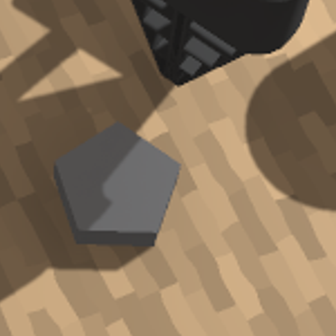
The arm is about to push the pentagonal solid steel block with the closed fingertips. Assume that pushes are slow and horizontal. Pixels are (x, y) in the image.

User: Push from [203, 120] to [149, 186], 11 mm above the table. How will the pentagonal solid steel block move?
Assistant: It slides, and turns clockwise by about 15° (seen from above).
